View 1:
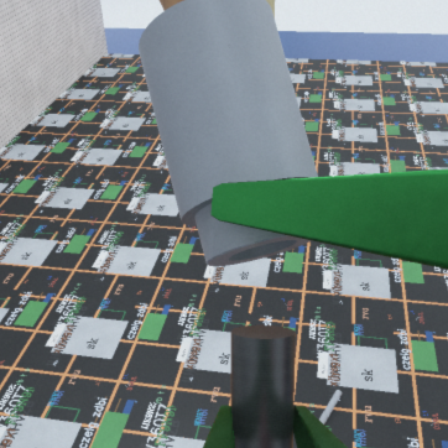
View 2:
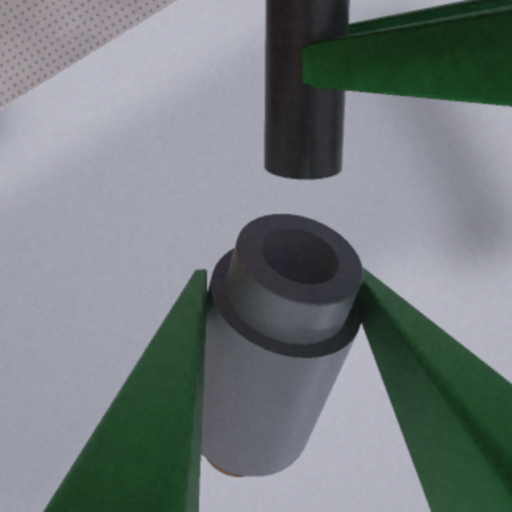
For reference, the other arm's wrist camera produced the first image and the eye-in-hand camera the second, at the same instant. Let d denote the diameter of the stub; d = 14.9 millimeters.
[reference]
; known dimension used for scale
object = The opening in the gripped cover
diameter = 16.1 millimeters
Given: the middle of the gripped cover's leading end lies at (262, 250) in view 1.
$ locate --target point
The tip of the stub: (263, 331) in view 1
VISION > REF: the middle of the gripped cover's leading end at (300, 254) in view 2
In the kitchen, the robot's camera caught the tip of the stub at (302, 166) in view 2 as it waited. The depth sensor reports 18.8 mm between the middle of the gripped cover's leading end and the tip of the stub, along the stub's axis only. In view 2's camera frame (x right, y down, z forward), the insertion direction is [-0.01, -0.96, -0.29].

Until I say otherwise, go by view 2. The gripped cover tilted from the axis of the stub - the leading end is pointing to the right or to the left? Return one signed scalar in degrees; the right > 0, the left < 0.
+13

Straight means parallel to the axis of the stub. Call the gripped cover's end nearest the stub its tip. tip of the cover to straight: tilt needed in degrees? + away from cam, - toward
+15°

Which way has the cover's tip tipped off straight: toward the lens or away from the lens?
Toward the lens, by 15°.

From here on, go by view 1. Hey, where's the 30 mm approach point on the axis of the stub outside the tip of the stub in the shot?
(264, 201)

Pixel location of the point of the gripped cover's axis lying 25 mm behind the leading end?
(235, 147)

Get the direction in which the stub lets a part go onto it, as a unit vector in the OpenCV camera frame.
[0.00, 0.99, 0.15]

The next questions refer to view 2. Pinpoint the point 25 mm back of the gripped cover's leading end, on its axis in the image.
(271, 336)

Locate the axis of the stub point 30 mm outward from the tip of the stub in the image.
(298, 304)

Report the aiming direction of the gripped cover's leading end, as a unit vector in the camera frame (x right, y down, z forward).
[0.19, -0.82, -0.54]

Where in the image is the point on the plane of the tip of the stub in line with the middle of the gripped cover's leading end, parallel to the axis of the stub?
(302, 166)

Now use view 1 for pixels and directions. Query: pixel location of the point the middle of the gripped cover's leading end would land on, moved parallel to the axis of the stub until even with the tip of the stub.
(261, 331)

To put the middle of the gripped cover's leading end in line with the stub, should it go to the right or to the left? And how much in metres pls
0.0004 m right
